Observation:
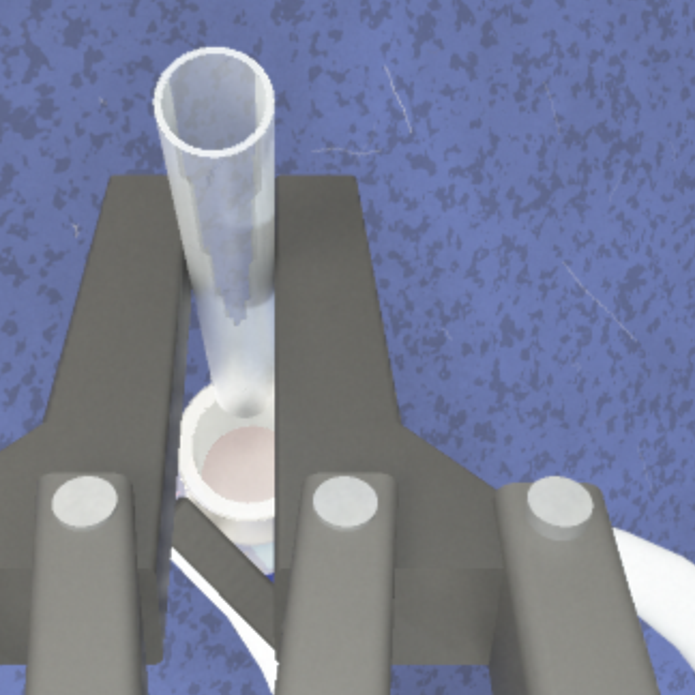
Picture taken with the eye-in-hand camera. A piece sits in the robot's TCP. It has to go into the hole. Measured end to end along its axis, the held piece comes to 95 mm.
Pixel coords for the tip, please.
x=244, y=387
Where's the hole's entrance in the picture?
x=248, y=445
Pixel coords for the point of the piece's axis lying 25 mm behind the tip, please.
x=240, y=343
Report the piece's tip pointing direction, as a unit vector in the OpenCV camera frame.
[0.00, 0.35, 0.94]
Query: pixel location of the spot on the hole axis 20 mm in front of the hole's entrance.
x=246, y=419
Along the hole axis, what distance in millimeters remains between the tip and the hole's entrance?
Can't tell exactly from nearly end-on: about 19 to 40 mm. A side view would settle it.
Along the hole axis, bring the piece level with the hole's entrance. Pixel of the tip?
x=247, y=421
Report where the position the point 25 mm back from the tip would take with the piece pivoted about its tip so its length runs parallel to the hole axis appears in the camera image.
x=240, y=341
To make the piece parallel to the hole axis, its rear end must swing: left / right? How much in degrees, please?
0°
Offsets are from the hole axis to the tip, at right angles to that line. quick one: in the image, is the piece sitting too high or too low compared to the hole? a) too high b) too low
a
